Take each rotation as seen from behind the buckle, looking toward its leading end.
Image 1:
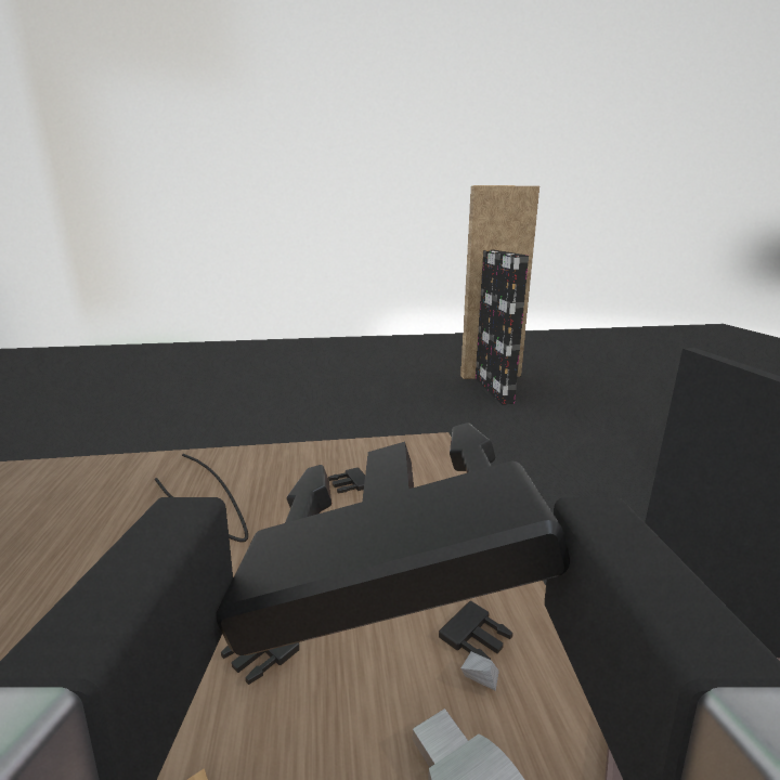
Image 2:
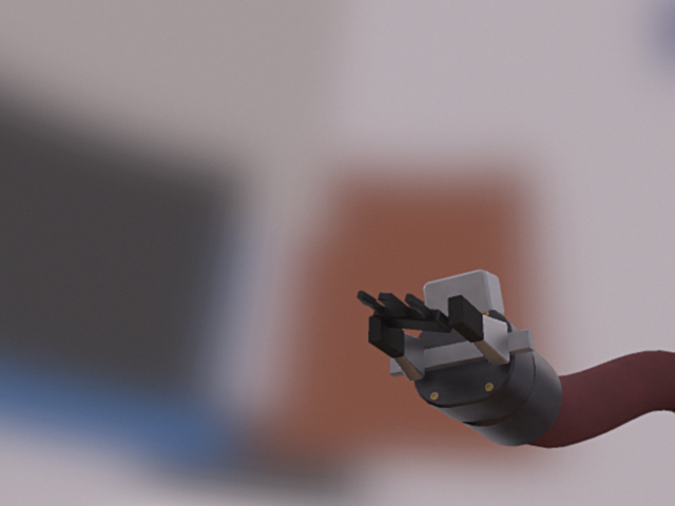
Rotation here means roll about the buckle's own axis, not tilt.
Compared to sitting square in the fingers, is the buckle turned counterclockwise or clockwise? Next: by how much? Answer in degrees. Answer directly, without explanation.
17 deg counterclockwise
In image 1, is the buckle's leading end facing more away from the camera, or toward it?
away
